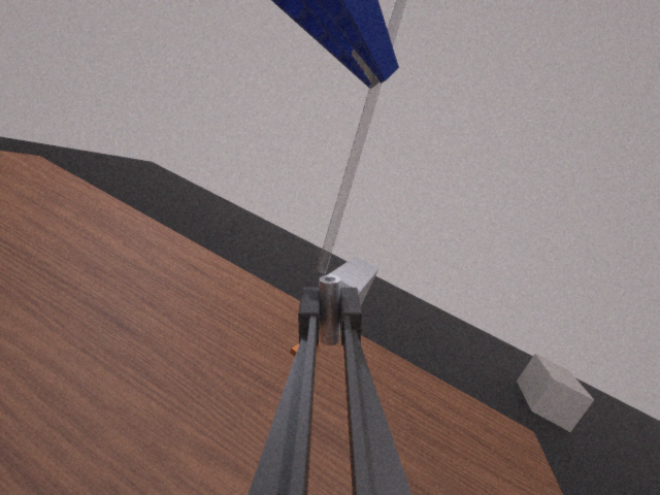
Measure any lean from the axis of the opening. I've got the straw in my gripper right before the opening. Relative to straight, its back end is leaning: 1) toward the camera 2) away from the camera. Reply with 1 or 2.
2
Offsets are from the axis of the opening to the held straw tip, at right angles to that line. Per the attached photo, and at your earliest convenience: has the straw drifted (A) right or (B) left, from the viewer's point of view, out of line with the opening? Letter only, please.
B
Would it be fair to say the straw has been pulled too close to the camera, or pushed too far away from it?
pushed
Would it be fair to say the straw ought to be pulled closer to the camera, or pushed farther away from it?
pulled
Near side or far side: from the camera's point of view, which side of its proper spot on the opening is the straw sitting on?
Far side
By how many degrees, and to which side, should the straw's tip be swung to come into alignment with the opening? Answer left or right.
17 degrees, right
